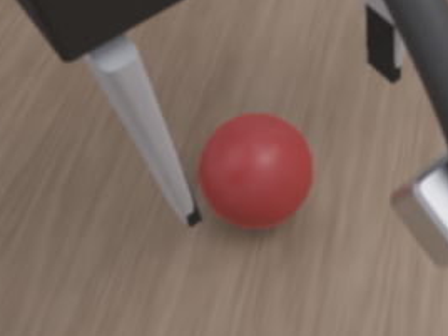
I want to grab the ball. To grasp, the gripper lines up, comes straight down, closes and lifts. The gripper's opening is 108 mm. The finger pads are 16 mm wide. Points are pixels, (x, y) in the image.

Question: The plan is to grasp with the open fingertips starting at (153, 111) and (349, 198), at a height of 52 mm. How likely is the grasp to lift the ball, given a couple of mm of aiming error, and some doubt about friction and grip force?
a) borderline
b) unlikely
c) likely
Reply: b
